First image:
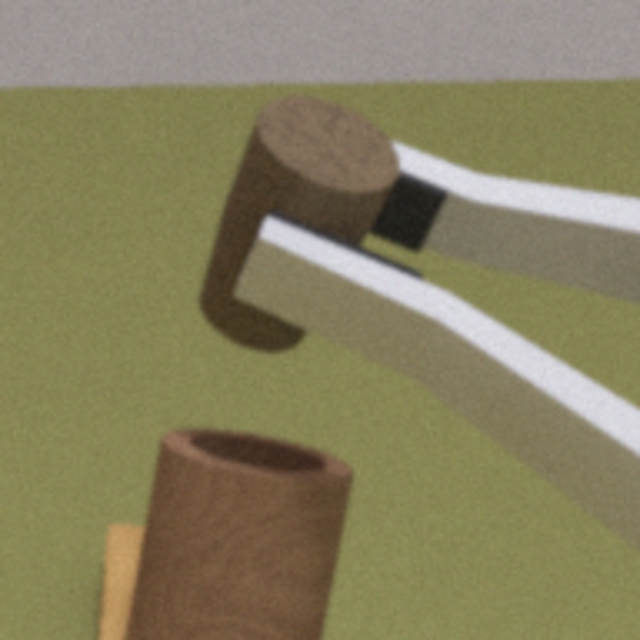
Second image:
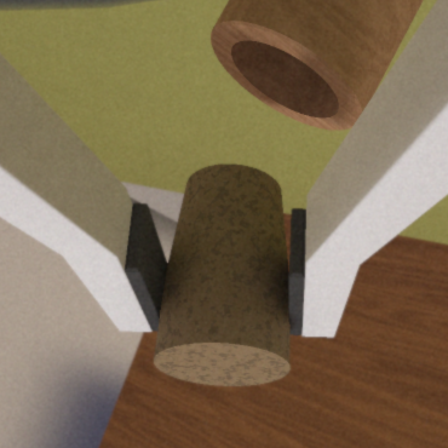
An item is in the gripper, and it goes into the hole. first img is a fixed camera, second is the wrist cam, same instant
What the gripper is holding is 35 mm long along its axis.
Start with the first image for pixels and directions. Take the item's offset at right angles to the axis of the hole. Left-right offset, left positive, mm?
5.0 mm
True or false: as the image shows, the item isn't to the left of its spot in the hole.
False
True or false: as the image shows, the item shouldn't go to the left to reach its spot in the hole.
True
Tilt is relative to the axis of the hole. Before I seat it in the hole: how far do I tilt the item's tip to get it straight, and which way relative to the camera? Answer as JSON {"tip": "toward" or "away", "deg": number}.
{"tip": "toward", "deg": 26.6}
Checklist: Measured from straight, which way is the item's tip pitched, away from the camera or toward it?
The tip is pitched 26.6° away from the camera.
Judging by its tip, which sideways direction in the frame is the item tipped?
Left
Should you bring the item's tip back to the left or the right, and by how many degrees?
The right, 11.2°
